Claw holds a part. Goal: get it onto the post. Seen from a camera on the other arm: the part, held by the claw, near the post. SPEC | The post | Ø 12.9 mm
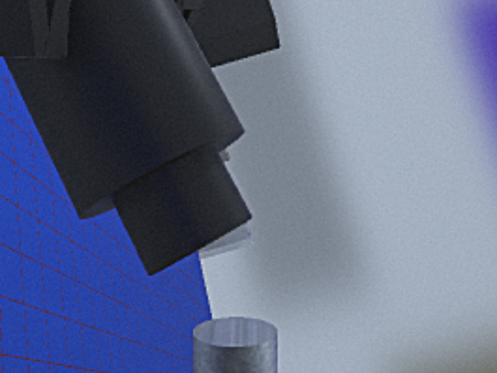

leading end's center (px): [201, 246]
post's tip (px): [235, 330]
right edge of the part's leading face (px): [253, 217]
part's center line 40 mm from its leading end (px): [90, 27]
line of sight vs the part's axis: 89 degrees
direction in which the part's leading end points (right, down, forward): [0.48, 0.86, -0.19]
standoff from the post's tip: 12.4 mm
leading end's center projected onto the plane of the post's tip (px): [201, 329]
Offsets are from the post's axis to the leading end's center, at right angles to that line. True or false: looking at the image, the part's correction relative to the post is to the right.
True
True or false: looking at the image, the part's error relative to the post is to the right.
False
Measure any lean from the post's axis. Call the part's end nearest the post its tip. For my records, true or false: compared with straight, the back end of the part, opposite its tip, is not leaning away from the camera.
False
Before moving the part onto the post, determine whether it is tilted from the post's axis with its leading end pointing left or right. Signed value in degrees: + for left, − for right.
-28
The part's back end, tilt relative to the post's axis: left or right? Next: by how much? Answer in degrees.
left, 28 degrees
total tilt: 30 degrees
